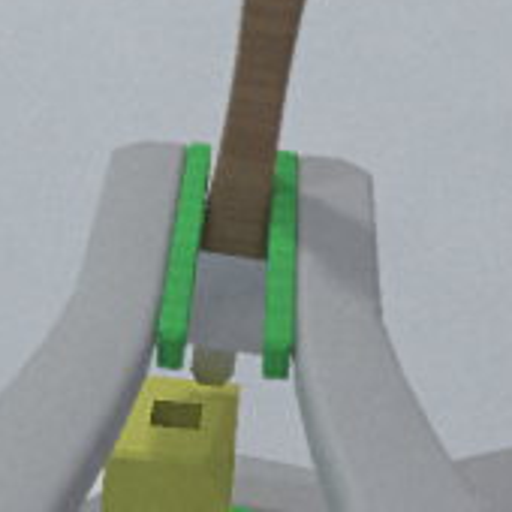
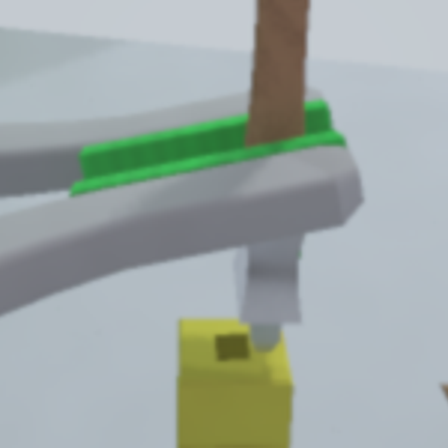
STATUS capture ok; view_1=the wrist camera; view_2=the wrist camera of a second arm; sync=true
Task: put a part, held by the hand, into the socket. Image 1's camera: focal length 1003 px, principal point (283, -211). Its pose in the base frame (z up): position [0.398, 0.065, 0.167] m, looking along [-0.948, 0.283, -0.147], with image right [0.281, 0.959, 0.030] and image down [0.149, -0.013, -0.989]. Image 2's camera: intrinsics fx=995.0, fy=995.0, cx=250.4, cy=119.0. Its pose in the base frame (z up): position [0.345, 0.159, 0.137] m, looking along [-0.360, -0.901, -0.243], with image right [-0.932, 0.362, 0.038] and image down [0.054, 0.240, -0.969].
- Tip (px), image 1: (209, 380)
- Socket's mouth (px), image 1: (176, 414)
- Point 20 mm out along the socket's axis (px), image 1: (193, 220)
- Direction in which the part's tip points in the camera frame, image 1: [-0.16, 0.98, 0.15]
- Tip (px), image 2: (262, 345)
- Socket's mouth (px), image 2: (232, 346)
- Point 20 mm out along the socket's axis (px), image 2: (239, 142)
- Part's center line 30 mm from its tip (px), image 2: (281, 21)
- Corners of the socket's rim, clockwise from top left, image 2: (214, 333), (248, 333), (251, 360), (216, 360)
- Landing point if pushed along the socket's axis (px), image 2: (262, 363)
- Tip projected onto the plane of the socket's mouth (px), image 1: (208, 397)

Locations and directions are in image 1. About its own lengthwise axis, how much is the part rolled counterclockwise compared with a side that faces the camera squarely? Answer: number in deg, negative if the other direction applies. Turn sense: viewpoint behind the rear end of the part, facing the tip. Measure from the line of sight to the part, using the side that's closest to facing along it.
2

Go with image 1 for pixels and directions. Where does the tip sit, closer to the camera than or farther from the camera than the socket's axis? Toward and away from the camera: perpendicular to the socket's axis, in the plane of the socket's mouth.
Farther

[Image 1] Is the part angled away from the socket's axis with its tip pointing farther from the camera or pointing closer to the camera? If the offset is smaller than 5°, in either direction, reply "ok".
ok
